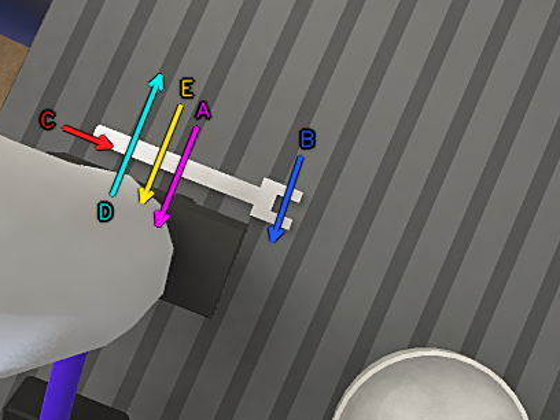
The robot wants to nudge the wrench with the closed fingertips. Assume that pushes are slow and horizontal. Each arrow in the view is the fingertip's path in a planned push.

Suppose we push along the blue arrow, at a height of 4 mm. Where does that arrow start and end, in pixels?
From (300, 157) to (272, 240)

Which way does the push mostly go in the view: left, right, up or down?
down

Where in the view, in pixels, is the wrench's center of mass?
(204, 175)

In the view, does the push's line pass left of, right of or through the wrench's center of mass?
Right of it

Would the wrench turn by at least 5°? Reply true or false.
true
